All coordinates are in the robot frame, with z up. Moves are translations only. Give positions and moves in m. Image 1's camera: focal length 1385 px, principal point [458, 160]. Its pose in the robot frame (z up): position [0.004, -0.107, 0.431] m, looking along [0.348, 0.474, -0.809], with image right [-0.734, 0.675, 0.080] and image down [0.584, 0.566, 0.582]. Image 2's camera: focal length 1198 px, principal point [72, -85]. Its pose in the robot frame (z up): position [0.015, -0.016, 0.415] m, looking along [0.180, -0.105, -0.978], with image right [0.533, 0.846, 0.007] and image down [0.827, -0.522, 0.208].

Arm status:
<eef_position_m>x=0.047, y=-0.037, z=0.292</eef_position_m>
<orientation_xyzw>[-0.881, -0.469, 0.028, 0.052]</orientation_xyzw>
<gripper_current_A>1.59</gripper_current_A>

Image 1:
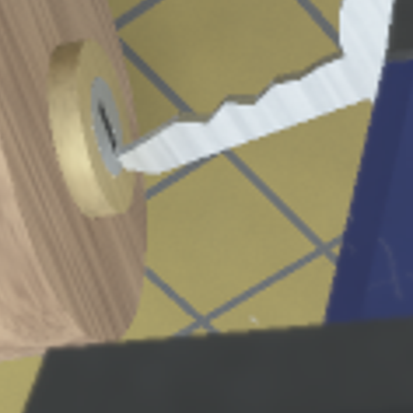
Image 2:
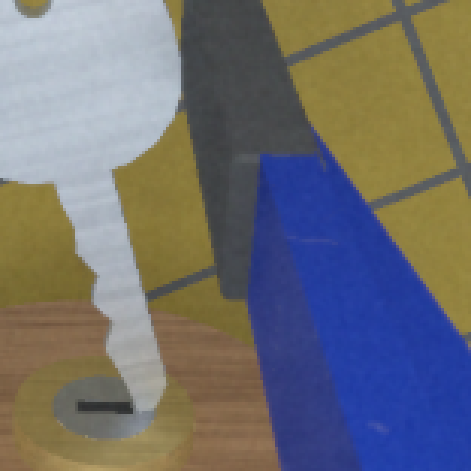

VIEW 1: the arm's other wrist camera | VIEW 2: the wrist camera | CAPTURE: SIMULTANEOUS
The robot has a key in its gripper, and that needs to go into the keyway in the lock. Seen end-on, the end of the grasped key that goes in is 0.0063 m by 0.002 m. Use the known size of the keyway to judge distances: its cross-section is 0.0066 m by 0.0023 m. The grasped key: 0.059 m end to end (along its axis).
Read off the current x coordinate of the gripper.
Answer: 0.047 m
